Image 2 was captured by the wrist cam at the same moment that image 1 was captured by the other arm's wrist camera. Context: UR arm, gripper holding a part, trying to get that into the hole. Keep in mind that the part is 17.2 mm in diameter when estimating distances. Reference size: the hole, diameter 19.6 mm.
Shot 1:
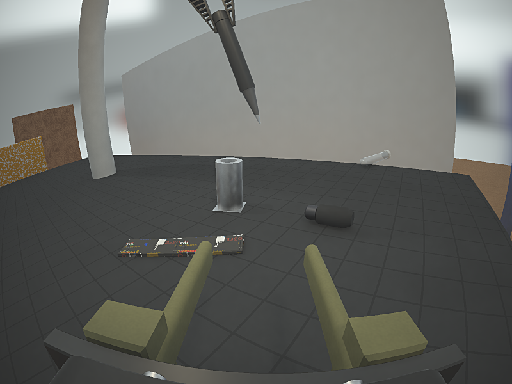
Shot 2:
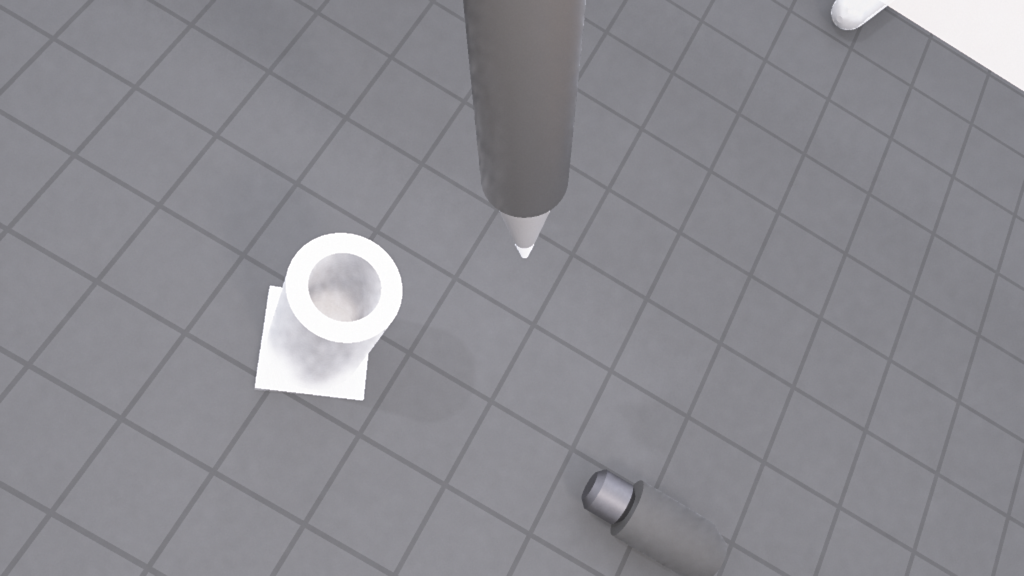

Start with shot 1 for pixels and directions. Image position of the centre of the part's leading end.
(259, 123)
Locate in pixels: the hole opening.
(228, 160)
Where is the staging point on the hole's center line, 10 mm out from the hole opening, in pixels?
(228, 151)
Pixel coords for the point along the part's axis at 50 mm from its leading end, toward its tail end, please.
(244, 80)
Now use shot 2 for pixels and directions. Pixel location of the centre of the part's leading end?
(524, 254)
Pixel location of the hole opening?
(345, 286)
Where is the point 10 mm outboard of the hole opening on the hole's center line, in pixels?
(351, 274)
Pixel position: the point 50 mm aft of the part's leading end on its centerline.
(524, 150)
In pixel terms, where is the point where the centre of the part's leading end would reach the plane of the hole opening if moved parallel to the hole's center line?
(472, 308)
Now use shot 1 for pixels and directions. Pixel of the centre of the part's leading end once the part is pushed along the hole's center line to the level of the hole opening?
(259, 161)
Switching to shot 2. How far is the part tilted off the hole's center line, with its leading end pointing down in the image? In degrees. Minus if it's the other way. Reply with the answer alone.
1
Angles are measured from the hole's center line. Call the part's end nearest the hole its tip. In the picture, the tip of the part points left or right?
right
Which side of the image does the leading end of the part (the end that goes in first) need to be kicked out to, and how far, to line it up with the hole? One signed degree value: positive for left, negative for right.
20°
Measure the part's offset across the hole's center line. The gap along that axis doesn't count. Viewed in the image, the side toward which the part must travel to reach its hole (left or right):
Left
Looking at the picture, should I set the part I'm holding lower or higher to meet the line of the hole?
higher
